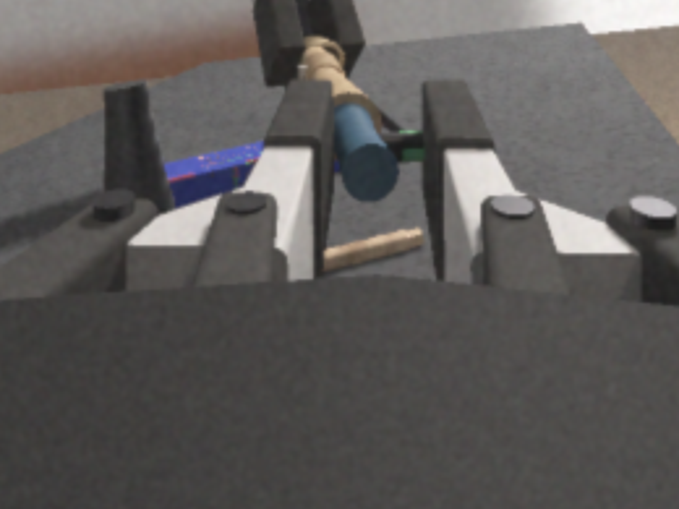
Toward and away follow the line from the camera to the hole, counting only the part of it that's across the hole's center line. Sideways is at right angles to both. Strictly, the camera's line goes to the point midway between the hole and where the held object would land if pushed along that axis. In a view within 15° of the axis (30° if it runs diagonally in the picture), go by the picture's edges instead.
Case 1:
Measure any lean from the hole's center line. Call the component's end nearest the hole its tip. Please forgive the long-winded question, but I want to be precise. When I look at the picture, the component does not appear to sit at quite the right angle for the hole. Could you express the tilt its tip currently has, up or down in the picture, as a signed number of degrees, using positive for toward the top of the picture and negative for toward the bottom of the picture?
+9°

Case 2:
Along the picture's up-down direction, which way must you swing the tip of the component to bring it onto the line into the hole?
Downward

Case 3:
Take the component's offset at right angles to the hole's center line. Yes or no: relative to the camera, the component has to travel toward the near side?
No

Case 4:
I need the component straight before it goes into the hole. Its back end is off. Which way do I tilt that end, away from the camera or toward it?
Away from the camera.

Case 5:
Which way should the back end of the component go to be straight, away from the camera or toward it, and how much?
Away from the camera, 9 degrees.

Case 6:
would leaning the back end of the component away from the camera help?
yes
